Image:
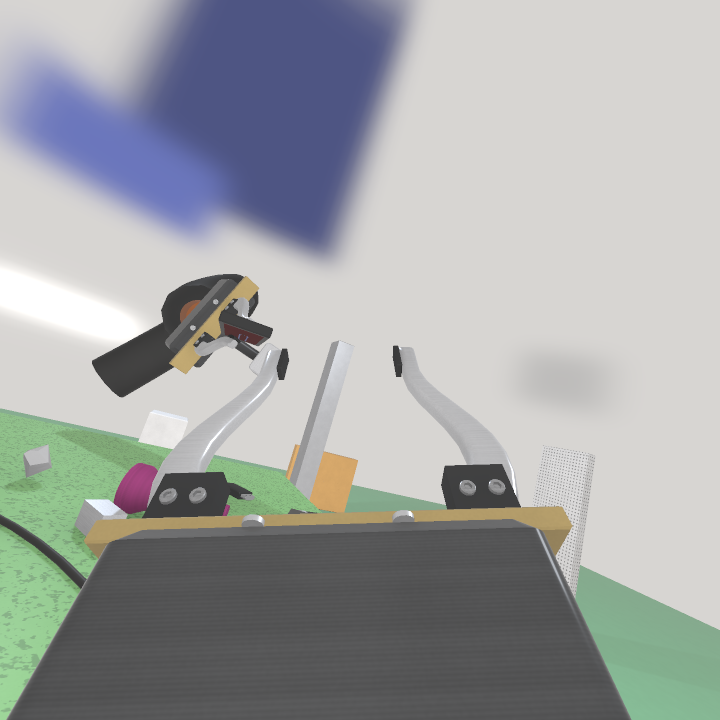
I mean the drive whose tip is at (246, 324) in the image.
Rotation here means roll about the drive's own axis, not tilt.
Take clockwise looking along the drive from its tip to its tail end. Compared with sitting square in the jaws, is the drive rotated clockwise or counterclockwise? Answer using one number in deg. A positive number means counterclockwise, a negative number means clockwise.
19
